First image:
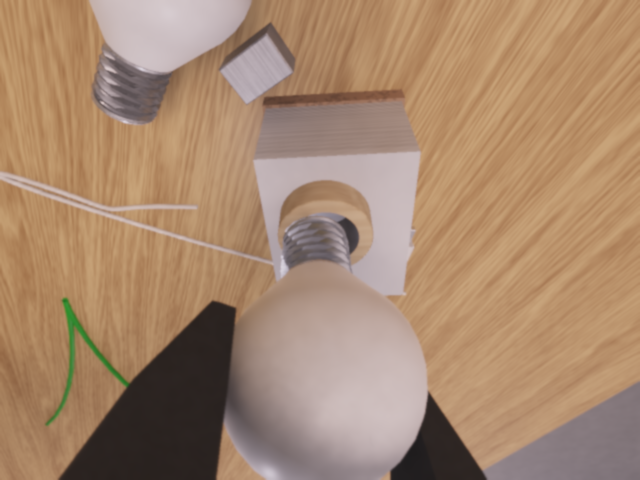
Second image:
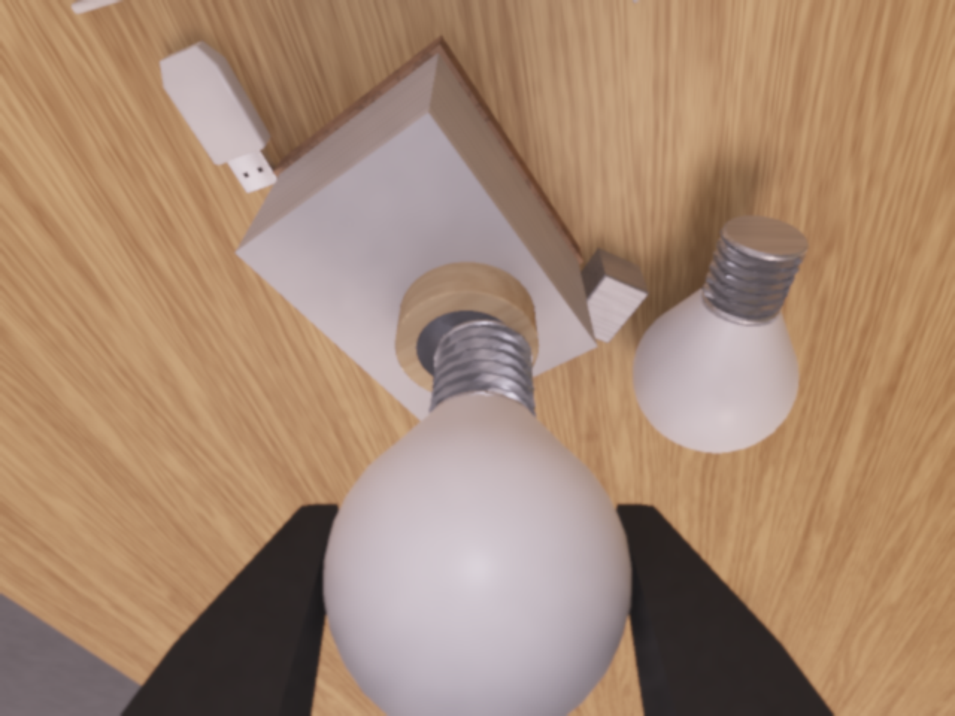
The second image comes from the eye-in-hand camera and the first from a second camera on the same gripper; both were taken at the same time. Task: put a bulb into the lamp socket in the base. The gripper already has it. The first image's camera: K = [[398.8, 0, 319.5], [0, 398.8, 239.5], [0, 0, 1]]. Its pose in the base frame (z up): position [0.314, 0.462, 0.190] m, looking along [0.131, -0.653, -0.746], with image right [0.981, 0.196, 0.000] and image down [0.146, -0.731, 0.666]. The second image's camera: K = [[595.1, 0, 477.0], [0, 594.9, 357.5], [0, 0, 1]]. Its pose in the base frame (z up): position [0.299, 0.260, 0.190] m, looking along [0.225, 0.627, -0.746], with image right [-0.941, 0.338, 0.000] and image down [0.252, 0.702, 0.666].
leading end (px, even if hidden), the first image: (314, 239)
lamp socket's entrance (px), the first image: (325, 239)
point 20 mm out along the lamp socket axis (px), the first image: (326, 275)
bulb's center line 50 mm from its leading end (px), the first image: (320, 347)
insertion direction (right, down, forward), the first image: [0.00, -0.67, 0.75]
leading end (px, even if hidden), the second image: (483, 354)
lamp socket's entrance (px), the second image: (466, 350)
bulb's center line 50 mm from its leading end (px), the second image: (478, 524)
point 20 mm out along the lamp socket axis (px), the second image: (465, 405)
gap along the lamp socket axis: 0.0023 m
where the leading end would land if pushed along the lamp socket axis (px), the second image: (483, 348)
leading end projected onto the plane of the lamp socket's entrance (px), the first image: (314, 236)
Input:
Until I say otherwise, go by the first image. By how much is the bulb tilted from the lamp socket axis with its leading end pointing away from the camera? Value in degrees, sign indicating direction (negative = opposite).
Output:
1
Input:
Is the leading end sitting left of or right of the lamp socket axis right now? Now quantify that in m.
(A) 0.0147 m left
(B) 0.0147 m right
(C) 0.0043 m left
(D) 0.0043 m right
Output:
C
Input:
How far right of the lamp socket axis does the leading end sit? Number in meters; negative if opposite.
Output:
-0.0043
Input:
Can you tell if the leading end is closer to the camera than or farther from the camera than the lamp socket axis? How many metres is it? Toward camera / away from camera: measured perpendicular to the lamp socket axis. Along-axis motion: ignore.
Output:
closer, 0.0017 m
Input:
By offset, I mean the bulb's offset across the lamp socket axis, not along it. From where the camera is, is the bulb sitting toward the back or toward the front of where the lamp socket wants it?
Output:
front
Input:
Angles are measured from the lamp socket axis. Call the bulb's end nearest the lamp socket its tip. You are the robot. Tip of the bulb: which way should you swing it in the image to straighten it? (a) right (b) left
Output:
a
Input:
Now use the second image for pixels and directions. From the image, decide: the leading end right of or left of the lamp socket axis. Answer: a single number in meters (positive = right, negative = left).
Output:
0.0045
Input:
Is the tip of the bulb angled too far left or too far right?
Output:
Too far right
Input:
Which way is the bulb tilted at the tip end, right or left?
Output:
Right
